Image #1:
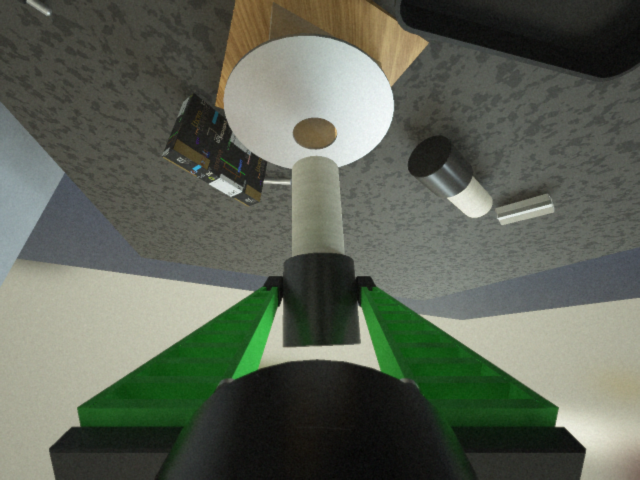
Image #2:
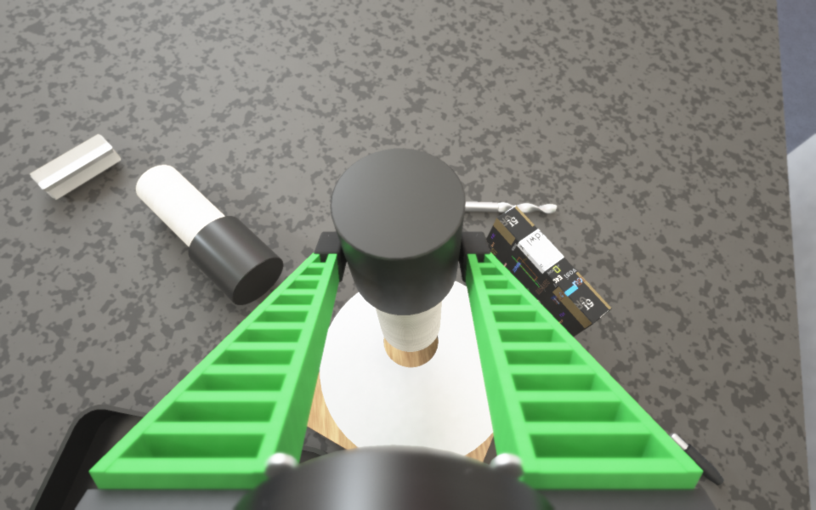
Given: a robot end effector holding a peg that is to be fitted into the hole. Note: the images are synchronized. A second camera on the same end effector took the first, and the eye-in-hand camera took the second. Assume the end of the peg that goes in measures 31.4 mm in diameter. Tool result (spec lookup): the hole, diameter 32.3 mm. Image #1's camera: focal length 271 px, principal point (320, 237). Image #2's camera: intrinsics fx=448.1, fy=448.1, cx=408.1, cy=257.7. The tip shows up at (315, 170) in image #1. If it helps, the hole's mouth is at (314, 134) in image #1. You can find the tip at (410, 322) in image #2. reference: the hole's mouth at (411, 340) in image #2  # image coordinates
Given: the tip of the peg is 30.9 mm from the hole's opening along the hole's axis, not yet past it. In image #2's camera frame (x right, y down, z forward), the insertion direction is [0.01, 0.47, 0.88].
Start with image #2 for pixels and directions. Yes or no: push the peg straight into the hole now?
Yes. It's lined up and straight, so guide it straight in.

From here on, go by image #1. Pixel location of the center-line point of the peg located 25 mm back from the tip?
(316, 203)

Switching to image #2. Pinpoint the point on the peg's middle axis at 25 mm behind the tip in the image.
(408, 304)

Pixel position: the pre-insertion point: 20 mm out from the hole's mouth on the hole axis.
(410, 328)

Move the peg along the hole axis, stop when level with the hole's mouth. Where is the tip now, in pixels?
(410, 340)

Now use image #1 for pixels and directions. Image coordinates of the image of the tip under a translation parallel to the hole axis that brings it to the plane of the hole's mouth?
(315, 134)

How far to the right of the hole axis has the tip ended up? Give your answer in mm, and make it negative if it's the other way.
0.1
